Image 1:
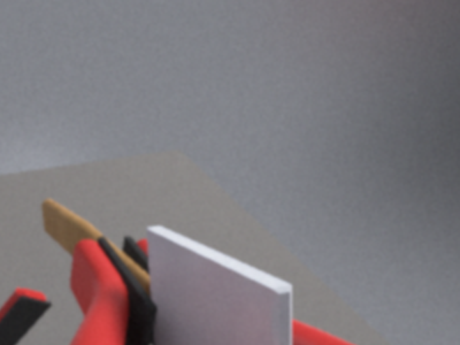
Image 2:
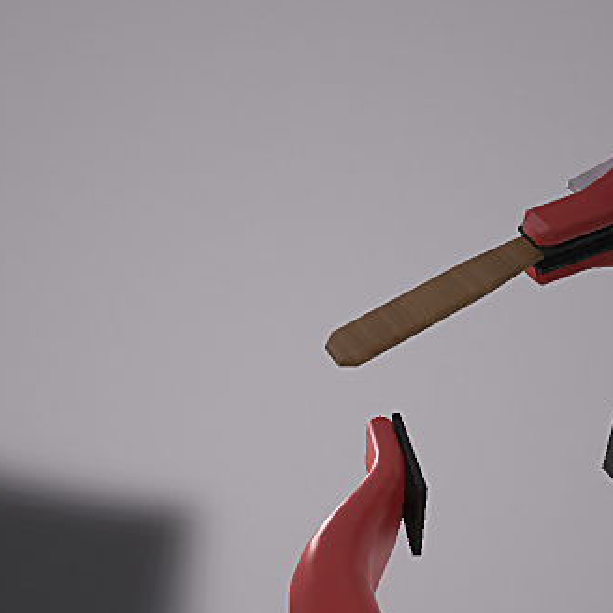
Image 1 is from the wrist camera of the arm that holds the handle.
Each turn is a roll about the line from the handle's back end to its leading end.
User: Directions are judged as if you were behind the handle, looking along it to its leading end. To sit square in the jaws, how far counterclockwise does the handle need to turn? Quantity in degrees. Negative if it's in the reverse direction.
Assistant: -9
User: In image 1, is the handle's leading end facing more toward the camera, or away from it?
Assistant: away
